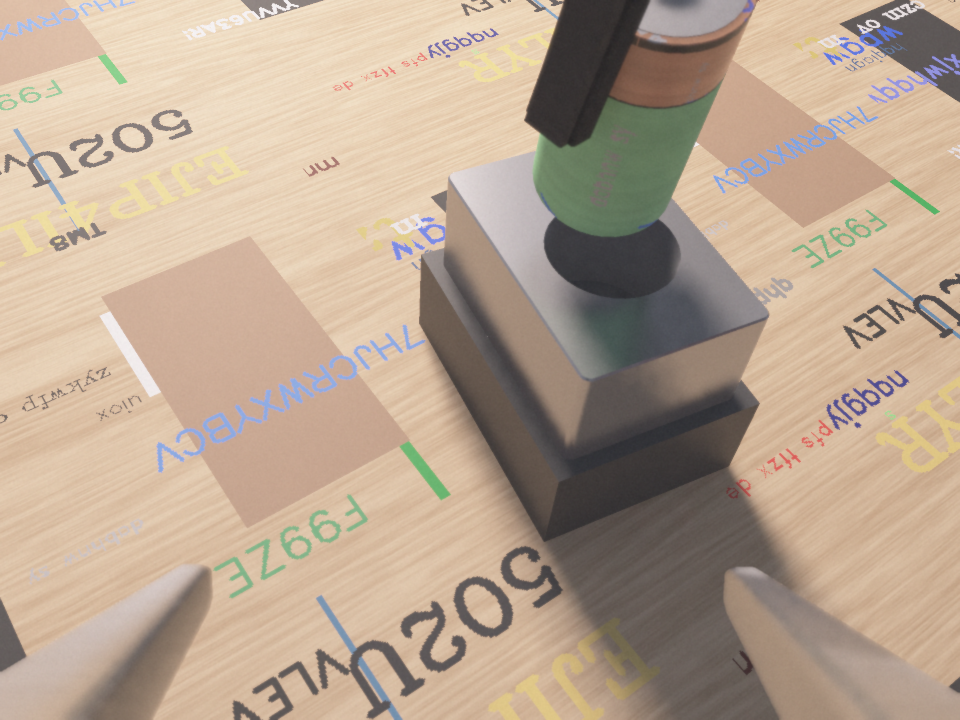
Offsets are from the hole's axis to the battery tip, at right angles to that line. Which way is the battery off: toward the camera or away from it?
Away from the camera, 4 mm.
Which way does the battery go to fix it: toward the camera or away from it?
Toward the camera, 4 mm.
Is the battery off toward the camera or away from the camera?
away from the camera
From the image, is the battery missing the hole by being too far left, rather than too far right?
Yes
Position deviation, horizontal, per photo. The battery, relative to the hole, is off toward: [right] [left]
Left
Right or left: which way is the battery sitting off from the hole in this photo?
left
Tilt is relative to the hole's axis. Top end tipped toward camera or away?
toward
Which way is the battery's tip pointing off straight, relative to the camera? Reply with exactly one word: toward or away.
away
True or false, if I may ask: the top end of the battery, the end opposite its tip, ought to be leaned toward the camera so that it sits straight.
False
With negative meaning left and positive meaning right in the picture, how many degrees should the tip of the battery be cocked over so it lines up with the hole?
4°
